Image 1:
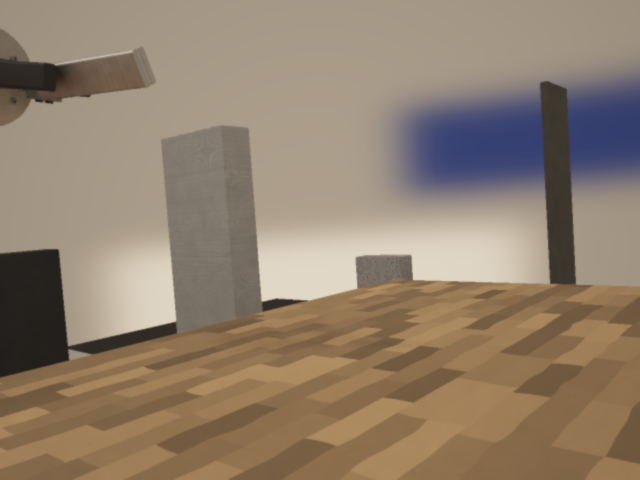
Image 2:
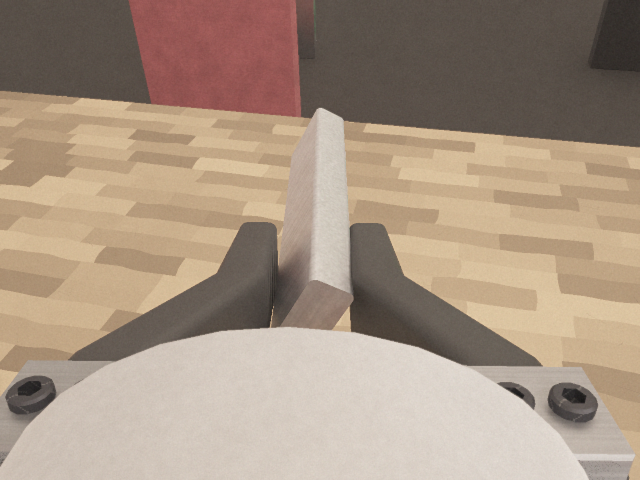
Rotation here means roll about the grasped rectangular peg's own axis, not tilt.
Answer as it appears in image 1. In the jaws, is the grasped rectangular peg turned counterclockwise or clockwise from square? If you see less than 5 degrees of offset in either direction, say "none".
counterclockwise
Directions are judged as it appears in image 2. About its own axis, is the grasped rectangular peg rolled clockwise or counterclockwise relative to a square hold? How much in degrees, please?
27 degrees clockwise
